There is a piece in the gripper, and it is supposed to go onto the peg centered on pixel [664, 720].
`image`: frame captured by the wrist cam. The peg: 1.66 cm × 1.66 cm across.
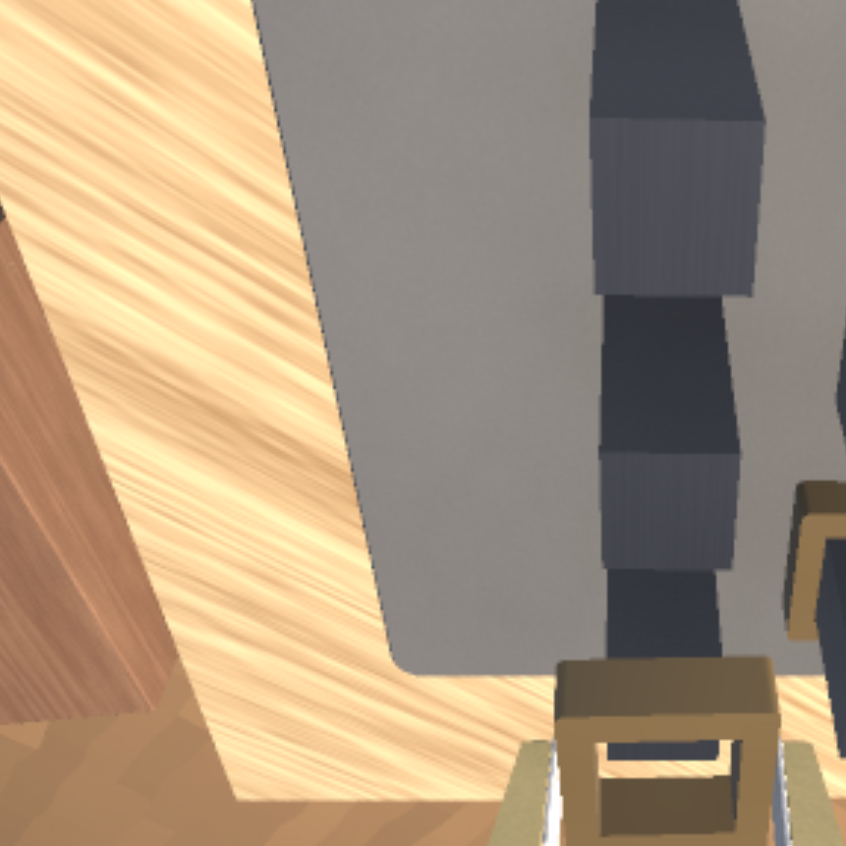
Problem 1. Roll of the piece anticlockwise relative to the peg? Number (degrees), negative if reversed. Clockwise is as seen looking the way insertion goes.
1
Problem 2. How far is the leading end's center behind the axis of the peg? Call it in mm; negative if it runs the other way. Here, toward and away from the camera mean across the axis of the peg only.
-13.9
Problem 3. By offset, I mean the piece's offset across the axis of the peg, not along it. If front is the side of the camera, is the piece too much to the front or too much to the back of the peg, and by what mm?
Too much to the front, 13.9 mm.
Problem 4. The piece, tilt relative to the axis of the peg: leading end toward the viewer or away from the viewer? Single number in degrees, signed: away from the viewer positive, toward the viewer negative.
-1
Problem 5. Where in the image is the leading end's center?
[664, 732]
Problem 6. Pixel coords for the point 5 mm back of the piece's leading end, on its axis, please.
[666, 761]
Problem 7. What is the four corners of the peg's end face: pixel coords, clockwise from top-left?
[605, 677], [724, 677], [718, 759], [607, 760]
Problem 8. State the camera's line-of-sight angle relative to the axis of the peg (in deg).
44
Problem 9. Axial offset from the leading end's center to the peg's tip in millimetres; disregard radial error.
16.4 mm
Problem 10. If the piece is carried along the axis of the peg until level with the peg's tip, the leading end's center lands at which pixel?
[661, 646]
